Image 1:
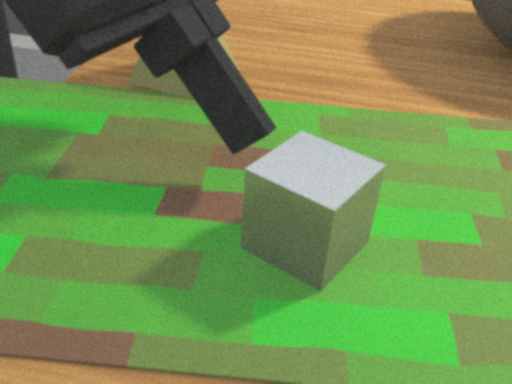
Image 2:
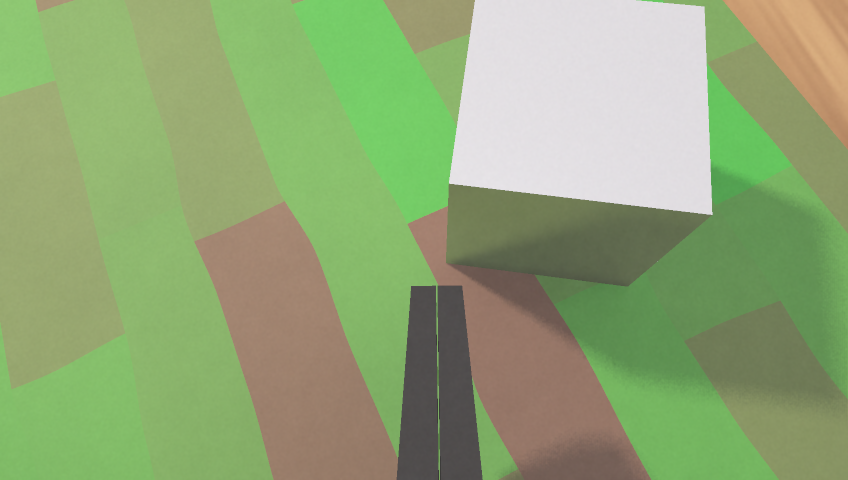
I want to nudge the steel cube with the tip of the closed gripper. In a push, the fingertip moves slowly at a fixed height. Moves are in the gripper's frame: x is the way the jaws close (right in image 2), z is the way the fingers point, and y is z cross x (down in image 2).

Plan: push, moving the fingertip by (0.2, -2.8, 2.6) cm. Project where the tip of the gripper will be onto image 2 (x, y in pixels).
(444, 143)

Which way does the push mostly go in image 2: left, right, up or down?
up

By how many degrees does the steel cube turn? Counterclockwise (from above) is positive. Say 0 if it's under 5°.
-36

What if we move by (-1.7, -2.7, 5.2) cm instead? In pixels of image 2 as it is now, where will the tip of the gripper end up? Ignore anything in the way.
(360, 124)

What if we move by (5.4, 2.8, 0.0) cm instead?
(738, 478)

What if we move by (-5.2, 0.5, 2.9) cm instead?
(195, 293)

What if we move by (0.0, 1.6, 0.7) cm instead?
(438, 400)

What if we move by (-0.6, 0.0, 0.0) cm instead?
(403, 350)
